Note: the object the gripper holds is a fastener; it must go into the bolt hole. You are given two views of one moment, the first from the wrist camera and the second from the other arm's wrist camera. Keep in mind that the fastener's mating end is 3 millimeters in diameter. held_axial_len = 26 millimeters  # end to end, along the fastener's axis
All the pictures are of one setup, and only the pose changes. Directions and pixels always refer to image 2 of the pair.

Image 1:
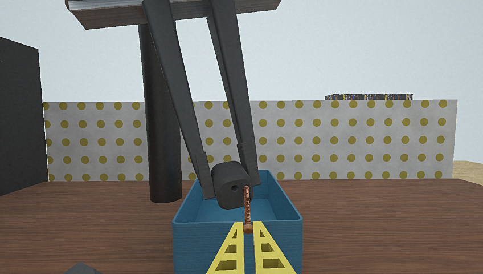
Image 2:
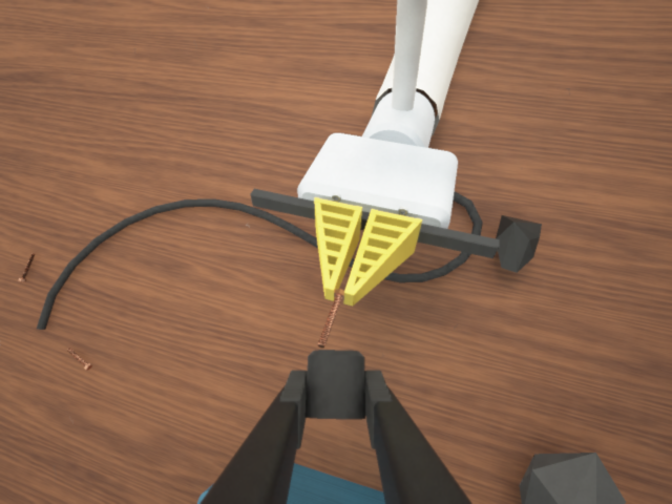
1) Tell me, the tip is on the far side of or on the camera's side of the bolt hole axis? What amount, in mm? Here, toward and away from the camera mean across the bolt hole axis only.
0 mm
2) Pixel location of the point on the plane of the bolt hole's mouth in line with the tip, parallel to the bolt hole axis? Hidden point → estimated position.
[320, 351]
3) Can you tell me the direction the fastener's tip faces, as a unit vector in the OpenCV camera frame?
[-0.29, 0.71, -0.64]

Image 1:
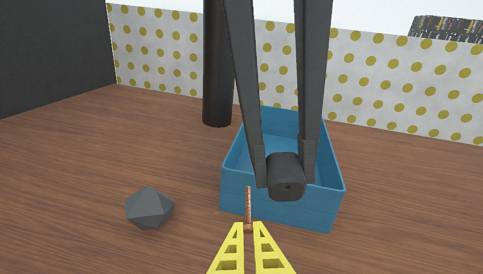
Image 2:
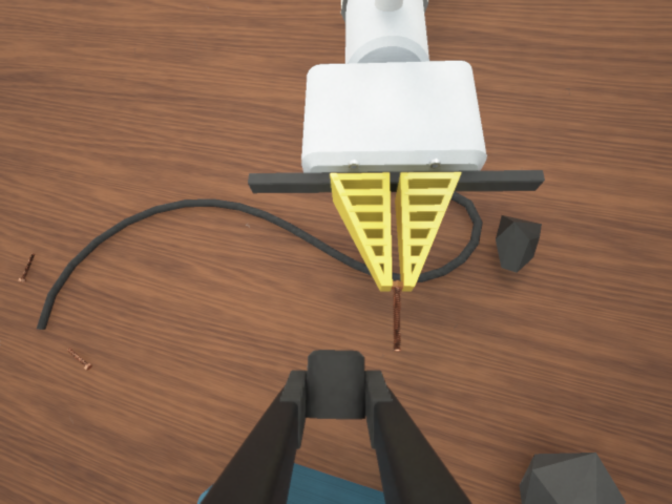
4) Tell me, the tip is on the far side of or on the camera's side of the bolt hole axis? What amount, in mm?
2 mm to the camera's side
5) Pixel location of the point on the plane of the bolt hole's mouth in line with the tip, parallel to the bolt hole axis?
[397, 351]
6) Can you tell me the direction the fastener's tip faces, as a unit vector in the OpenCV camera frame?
[-0.06, 0.93, -0.37]

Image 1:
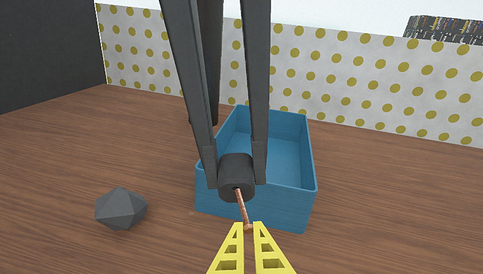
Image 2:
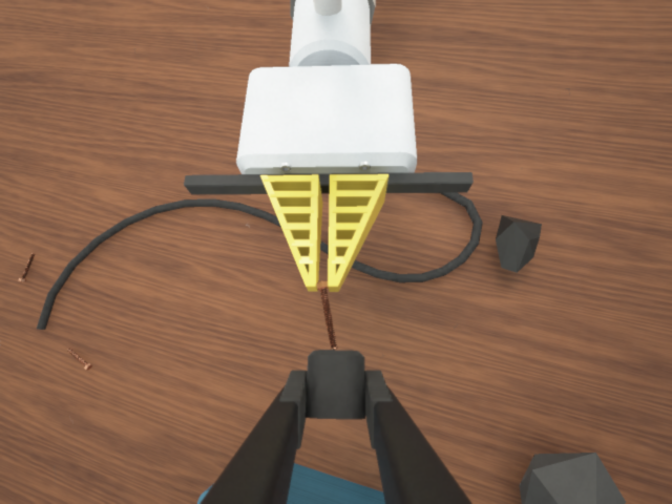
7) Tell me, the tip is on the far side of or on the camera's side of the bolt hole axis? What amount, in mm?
0 mm
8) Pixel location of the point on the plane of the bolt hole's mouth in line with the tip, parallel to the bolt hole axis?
[333, 351]
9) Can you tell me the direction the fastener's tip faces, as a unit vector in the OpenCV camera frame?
[0.18, 0.93, -0.32]
